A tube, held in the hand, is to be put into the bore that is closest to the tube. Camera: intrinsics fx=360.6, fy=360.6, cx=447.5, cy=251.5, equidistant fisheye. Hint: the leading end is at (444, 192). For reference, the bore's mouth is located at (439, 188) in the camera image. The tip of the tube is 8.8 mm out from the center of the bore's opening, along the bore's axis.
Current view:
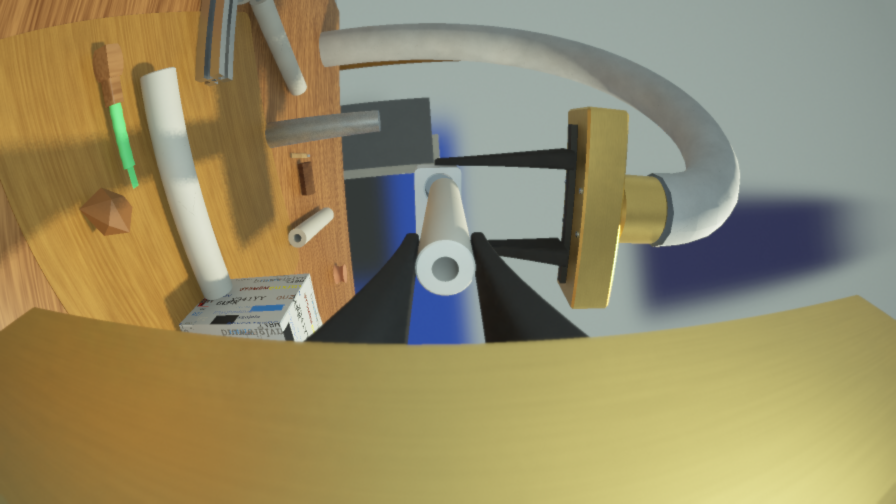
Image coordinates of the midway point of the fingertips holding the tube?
(444, 242)

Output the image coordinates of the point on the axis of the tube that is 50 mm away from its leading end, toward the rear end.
(444, 209)

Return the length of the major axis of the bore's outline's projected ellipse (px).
29 px

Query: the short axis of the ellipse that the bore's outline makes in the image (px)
29 px

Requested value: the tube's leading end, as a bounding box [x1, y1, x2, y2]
[429, 178, 459, 206]

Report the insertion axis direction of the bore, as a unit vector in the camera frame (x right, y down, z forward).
[-0.08, -0.34, 0.94]

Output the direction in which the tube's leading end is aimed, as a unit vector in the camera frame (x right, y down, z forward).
[-0.01, -0.35, 0.94]

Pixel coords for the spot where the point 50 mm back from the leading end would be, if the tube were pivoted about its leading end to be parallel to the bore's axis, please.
(450, 207)

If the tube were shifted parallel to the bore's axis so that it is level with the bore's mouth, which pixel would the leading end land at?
(443, 190)

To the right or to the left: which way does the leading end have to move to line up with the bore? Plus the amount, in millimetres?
Left, 3 mm

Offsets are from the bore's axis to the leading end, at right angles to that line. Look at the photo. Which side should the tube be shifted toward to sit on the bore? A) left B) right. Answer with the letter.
A

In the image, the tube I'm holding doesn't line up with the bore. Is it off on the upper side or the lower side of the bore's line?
lower

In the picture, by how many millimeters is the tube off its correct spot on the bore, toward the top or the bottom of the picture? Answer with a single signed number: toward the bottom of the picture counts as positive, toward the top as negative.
+1 mm

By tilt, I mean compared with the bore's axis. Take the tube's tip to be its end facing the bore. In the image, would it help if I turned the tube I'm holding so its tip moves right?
No

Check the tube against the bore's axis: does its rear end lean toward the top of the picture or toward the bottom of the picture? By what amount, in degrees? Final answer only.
Down, 1°

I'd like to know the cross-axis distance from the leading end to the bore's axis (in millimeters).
3 mm
